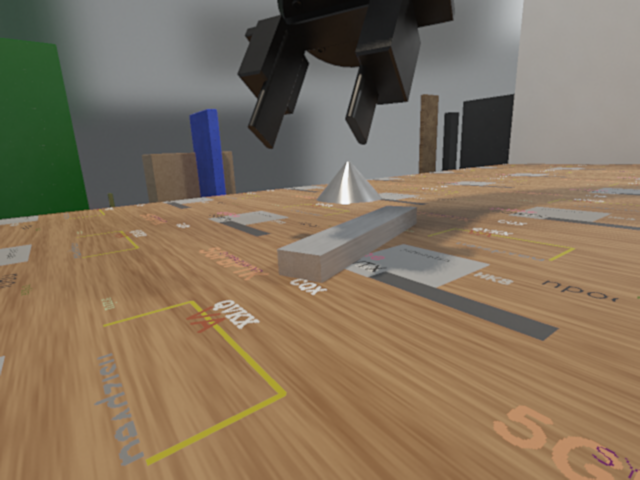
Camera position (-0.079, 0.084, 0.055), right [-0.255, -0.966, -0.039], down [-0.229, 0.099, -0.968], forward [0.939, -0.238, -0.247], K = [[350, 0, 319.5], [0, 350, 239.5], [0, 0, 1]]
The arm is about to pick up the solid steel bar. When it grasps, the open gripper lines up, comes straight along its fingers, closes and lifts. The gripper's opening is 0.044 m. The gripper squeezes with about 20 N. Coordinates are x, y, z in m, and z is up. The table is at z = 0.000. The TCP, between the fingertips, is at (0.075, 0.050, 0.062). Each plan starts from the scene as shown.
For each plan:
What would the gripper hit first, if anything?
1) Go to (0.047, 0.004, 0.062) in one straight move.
Nothing
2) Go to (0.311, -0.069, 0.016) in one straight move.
The solid steel cone
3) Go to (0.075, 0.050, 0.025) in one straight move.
Nothing
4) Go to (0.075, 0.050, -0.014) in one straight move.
The table
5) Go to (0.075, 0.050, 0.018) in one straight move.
Nothing
